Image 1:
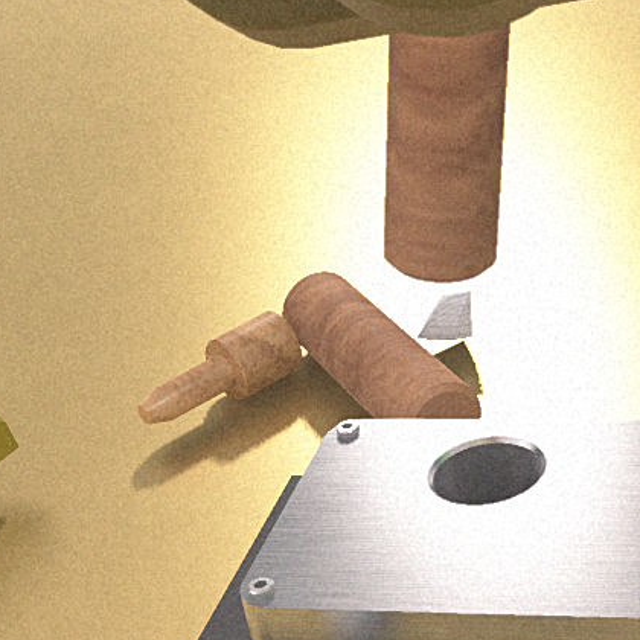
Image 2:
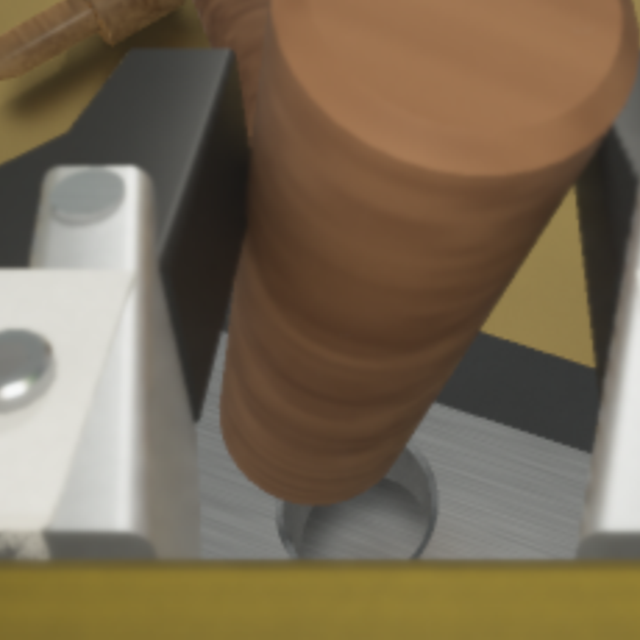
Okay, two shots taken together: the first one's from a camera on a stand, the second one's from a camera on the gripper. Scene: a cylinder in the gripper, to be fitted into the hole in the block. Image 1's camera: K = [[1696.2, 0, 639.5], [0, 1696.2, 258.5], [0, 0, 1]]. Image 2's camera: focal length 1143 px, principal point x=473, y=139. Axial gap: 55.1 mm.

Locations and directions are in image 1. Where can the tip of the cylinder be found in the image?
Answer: x=439, y=262
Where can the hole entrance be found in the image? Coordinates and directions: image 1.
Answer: x=486, y=469
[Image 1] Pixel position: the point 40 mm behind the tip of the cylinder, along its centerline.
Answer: x=447, y=88
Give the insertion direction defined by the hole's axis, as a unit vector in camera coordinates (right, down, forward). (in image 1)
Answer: [0.10, 0.88, 0.46]
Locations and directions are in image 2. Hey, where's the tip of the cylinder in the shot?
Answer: x=314, y=412
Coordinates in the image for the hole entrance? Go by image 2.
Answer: x=357, y=502
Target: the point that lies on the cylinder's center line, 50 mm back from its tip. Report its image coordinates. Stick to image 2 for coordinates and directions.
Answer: x=371, y=255
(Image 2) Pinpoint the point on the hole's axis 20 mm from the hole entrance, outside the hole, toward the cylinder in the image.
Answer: x=350, y=476
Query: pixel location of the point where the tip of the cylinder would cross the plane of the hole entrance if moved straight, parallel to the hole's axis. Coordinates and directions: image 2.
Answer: x=341, y=501
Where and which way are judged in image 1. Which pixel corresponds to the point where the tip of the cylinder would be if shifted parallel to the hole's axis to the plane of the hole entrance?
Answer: x=475, y=471
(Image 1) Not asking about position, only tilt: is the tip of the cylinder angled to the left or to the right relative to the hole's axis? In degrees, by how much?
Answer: Left, 11°
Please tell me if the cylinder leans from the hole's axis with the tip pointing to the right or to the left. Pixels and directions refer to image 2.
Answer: Left
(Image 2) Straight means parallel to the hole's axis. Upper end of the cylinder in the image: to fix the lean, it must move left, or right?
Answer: left
